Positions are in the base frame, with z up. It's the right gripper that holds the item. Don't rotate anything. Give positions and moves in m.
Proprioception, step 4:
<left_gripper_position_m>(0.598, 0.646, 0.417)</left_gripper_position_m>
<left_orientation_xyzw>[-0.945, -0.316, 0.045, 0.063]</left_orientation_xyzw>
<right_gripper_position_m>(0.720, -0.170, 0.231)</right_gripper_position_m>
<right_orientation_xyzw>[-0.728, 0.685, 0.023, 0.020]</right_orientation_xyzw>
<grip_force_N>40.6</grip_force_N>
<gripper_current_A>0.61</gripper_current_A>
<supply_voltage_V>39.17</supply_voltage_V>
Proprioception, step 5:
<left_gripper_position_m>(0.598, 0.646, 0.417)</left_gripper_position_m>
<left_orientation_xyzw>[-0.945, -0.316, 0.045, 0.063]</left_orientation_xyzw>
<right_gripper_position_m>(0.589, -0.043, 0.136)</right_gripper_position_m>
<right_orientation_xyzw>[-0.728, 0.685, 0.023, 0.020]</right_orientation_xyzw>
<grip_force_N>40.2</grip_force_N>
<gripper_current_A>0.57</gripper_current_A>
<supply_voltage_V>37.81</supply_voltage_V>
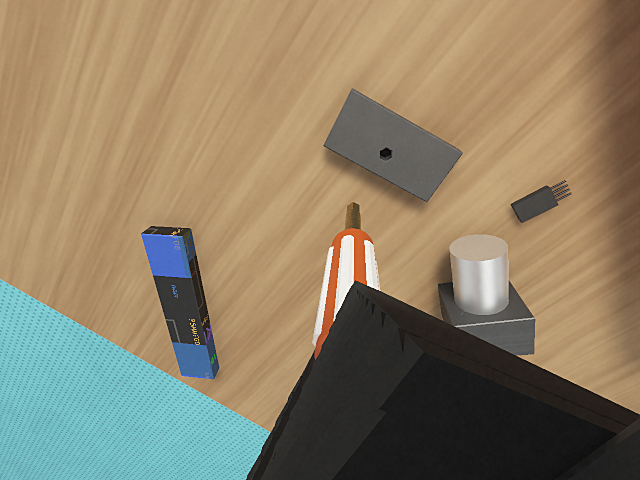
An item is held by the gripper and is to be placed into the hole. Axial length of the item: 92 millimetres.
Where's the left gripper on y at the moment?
0.646
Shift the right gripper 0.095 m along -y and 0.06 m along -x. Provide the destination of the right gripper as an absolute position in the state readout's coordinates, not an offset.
(0.529, -0.138, 0.136)
